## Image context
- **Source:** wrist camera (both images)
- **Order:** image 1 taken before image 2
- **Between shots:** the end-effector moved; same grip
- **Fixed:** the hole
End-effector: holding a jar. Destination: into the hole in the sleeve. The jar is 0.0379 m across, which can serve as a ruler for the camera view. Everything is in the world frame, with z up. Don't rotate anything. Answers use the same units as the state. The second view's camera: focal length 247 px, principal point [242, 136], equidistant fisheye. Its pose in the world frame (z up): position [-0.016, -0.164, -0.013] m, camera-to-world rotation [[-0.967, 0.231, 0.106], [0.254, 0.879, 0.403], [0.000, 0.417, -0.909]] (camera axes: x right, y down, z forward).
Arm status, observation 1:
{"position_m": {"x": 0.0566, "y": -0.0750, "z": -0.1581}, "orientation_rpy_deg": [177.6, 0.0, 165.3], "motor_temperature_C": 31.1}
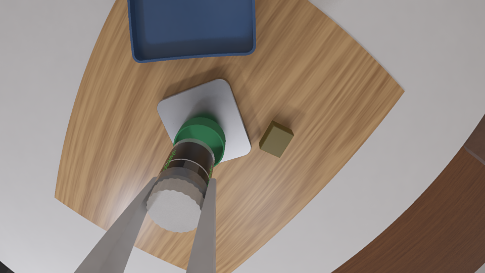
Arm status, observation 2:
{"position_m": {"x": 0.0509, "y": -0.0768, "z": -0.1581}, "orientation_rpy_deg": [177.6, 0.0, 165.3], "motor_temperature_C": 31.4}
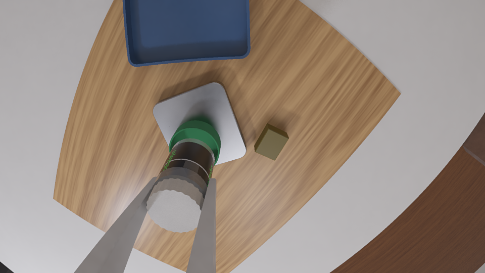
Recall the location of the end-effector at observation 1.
{"x": 0.0566, "y": -0.0750, "z": -0.1581}
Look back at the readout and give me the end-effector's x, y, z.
{"x": 0.0509, "y": -0.0768, "z": -0.1581}
